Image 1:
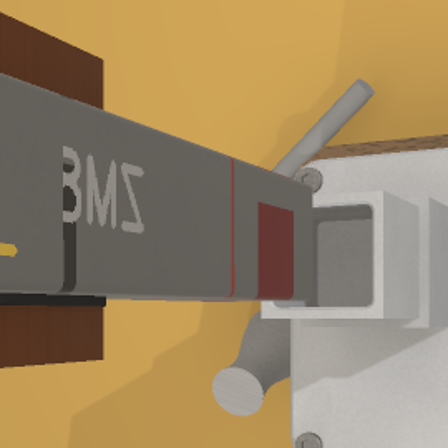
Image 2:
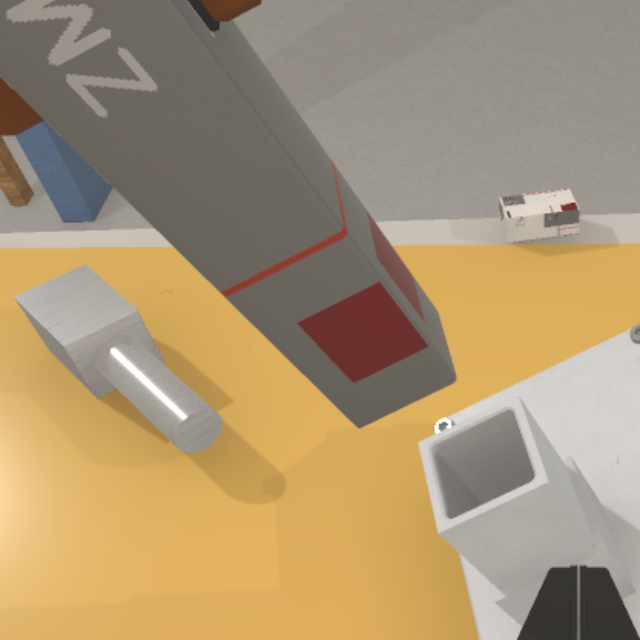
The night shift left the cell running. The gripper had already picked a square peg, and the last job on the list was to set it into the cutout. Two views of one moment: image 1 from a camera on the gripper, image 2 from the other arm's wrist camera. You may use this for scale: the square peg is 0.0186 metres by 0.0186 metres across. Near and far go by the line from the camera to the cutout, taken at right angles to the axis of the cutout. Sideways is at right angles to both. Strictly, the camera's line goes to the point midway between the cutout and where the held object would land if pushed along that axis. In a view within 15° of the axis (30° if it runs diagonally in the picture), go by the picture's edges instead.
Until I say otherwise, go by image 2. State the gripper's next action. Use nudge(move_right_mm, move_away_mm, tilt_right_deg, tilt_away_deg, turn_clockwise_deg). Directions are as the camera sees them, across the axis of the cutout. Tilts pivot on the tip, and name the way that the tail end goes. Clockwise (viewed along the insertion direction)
nudge(0.3, 0.2, 0, 0, 0)

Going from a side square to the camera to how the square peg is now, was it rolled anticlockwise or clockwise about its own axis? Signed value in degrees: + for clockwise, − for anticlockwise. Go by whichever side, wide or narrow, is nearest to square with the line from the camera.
19
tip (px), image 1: (257, 244)
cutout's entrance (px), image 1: (320, 256)
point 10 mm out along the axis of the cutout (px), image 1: (303, 254)
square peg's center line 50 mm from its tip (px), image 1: (102, 219)
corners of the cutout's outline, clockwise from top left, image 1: (271, 209), (371, 203), (371, 306), (271, 307)
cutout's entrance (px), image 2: (479, 461)
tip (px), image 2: (398, 366)
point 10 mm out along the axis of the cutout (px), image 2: (458, 435)
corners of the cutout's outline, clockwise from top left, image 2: (429, 445), (511, 406), (535, 477), (446, 519)
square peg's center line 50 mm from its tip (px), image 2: (188, 116)
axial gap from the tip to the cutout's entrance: 32.7 mm
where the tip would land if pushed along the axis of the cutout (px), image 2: (479, 462)
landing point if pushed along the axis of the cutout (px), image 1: (318, 255)
